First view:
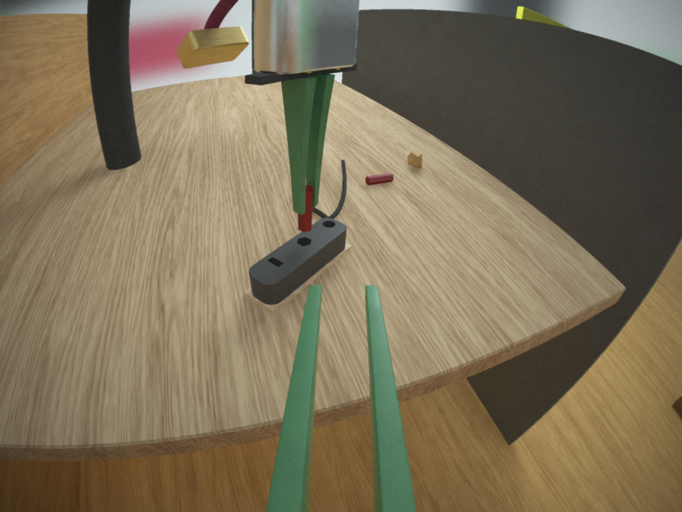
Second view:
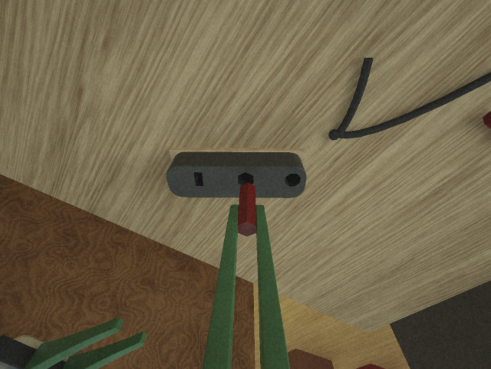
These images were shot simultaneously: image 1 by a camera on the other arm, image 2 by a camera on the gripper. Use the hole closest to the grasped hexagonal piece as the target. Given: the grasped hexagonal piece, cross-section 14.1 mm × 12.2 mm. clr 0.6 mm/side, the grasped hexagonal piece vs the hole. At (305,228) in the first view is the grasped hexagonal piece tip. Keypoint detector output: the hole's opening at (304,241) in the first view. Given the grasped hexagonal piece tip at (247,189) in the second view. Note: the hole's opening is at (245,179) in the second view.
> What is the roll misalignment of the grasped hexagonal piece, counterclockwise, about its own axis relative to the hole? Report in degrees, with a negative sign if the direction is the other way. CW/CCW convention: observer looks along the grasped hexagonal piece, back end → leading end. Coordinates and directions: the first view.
0
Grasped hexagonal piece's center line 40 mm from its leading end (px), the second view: (246,226)
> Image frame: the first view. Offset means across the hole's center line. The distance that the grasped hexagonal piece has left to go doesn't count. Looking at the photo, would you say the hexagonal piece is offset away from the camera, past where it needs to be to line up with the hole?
Yes
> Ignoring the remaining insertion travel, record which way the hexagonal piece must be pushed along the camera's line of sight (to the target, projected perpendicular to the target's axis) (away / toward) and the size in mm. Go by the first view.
Toward, 1.7 mm
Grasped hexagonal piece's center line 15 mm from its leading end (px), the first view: (305,214)
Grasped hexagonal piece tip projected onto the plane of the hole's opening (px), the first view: (305,240)
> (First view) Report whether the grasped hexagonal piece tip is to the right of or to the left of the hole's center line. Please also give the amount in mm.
Right, 0.9 mm
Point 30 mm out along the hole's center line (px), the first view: (304,215)
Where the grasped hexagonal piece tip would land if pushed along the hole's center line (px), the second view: (247,179)
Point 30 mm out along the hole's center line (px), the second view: (245,202)
